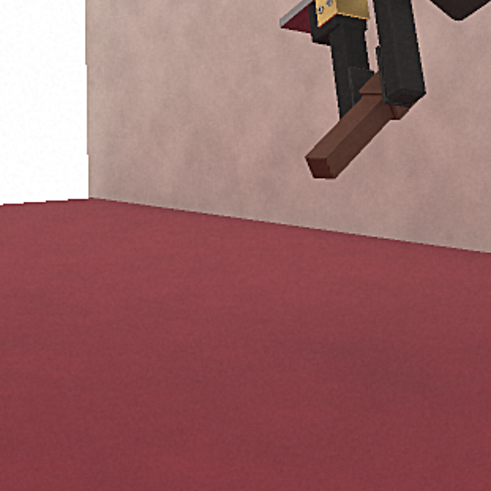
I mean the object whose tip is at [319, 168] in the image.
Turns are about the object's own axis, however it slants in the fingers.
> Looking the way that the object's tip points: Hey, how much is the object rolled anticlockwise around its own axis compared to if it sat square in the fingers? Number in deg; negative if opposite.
28
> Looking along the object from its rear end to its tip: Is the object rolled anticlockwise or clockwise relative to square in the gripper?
anticlockwise
